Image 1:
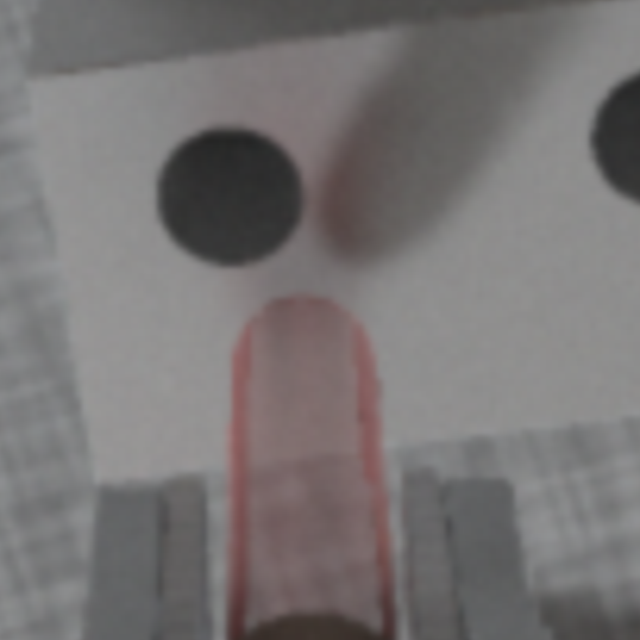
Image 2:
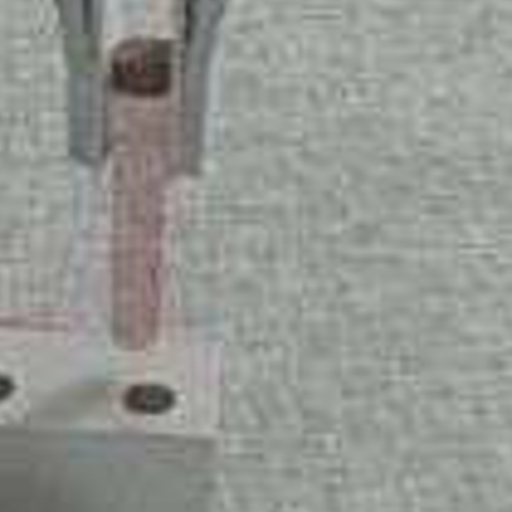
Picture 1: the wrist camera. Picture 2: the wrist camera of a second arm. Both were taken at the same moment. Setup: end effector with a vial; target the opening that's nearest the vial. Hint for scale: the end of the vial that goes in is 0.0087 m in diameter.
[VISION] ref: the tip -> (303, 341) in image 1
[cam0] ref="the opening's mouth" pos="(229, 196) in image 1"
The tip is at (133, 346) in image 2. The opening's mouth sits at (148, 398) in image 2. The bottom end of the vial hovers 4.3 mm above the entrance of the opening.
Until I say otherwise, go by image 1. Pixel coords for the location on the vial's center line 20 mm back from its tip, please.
(307, 469)
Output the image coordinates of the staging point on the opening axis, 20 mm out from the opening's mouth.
(229, 308)
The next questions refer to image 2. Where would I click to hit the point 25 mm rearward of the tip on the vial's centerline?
(138, 221)
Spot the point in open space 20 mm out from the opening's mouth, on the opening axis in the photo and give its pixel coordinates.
(152, 299)
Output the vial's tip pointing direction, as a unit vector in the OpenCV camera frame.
[0.02, 0.79, 0.61]
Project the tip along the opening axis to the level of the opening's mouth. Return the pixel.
(132, 367)
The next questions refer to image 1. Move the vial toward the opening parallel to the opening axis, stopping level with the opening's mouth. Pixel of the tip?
(302, 317)
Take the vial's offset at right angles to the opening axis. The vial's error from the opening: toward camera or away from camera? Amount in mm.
Away from camera, 8.0 mm.
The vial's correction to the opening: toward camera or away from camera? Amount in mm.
Toward camera, 8.0 mm.
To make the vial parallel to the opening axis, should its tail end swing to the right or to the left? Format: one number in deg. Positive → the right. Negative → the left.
0
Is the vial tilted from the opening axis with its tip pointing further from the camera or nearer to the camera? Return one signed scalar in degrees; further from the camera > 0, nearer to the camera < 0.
0
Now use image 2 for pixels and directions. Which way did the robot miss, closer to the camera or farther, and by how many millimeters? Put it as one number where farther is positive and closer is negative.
+8.7 mm
